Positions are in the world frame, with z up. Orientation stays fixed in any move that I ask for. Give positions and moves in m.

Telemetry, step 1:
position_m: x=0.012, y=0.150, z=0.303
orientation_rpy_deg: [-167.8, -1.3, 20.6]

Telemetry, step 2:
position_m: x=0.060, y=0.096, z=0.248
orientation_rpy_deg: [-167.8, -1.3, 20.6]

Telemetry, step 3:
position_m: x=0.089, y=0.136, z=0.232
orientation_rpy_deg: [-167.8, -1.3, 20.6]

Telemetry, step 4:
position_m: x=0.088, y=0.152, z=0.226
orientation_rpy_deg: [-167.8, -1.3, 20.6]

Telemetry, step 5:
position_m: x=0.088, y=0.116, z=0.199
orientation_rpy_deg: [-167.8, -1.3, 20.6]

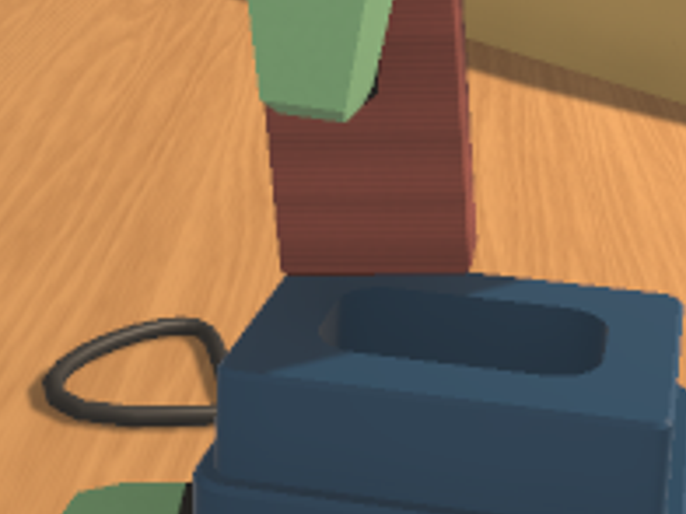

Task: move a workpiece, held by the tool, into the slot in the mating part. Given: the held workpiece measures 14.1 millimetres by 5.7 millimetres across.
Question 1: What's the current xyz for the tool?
x=0.088, y=0.116, z=0.199
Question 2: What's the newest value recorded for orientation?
[-167.8, -1.3, 20.6]
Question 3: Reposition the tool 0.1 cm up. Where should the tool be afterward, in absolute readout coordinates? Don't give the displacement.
x=0.088, y=0.116, z=0.200
